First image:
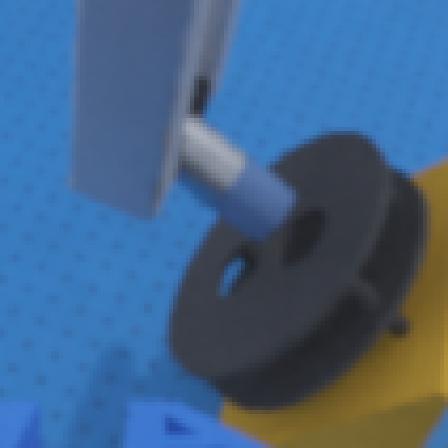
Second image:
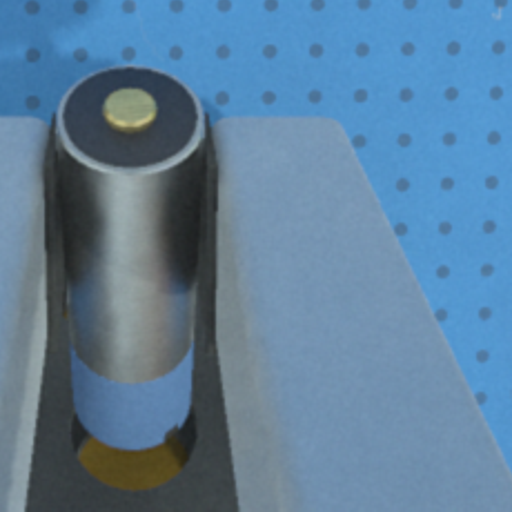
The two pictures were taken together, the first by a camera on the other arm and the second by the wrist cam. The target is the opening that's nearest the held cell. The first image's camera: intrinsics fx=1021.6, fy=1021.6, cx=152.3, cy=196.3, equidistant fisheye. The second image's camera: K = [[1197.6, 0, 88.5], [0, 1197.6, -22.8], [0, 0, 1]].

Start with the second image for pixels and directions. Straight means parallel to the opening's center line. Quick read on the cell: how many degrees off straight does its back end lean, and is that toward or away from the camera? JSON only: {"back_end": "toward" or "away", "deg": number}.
{"back_end": "away", "deg": 5}
